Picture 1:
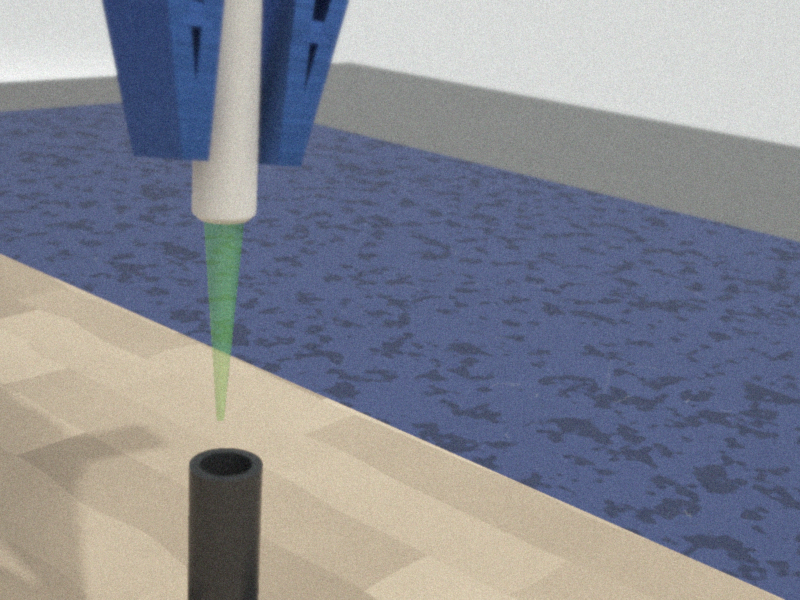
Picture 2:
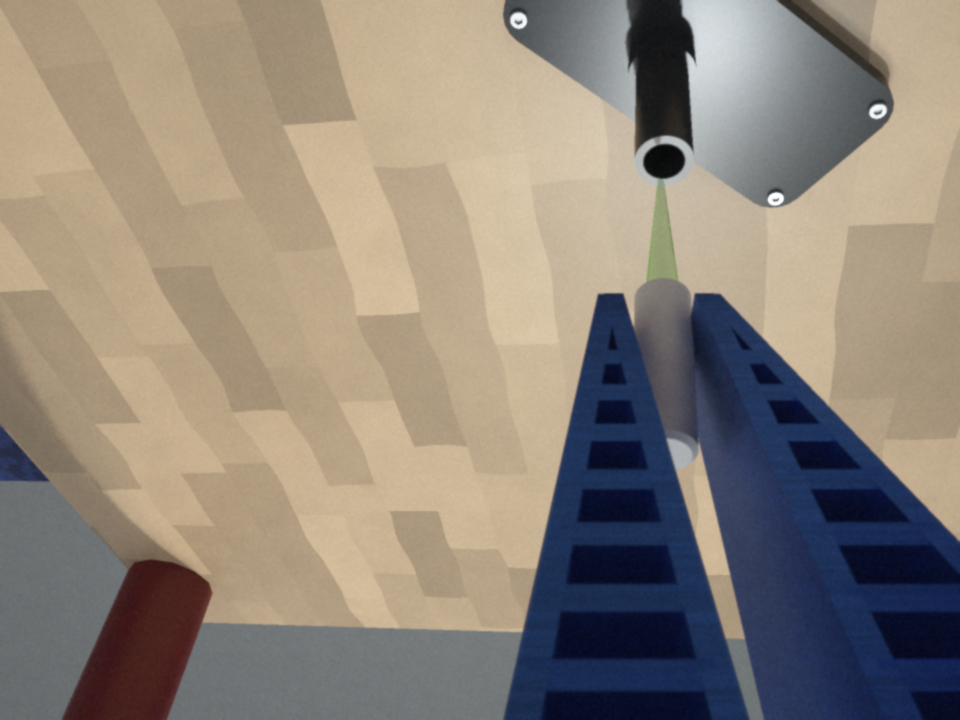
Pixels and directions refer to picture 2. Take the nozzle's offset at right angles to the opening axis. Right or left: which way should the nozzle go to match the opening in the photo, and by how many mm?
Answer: Right, 0.8 mm

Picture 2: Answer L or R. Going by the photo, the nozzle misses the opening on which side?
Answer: L

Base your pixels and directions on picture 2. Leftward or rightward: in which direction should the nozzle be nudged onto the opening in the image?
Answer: Rightward

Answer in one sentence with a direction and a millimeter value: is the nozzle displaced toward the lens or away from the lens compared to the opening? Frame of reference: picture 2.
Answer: It is displaced 0.9 mm toward the lens.
